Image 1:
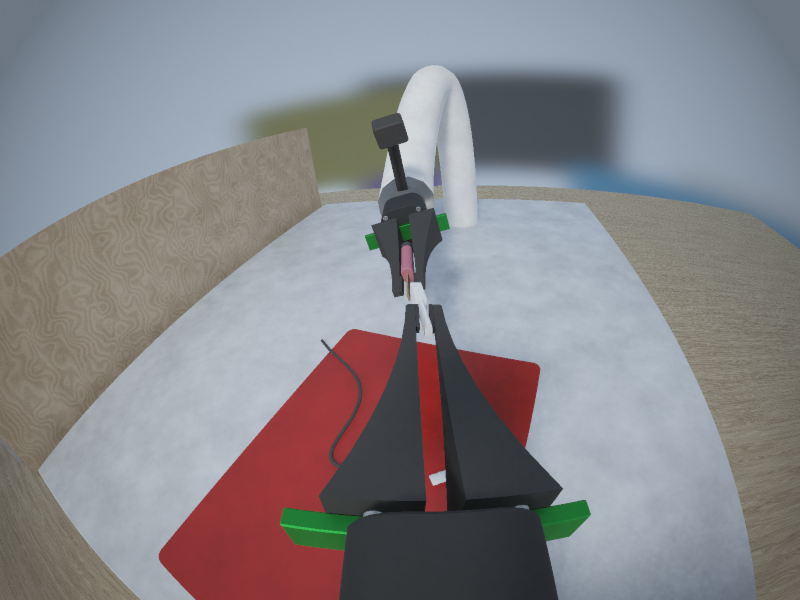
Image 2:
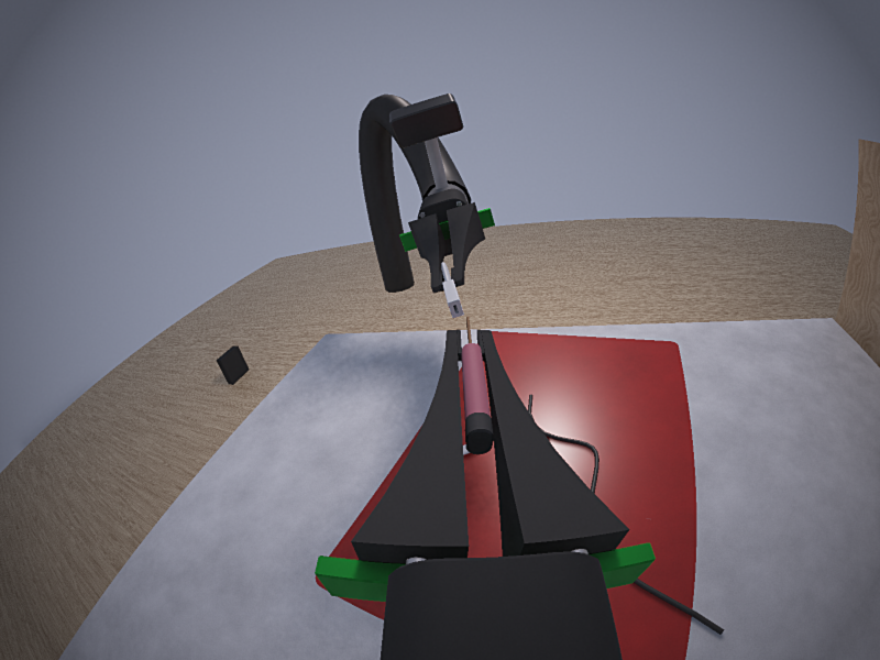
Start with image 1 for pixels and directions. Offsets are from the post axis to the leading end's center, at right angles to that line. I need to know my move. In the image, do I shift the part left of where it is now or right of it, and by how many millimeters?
Left of it, 5 mm

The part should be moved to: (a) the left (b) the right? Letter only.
a

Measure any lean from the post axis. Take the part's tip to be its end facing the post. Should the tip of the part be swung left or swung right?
It should be swung right.

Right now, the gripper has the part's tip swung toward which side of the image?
Left

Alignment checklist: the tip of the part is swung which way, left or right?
left

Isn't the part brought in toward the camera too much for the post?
Yes

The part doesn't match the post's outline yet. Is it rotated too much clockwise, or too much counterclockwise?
It's rotated too much clockwise.

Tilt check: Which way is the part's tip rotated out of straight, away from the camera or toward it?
The tip is rotated 5.3° away from the camera.

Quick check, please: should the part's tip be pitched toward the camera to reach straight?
Yes
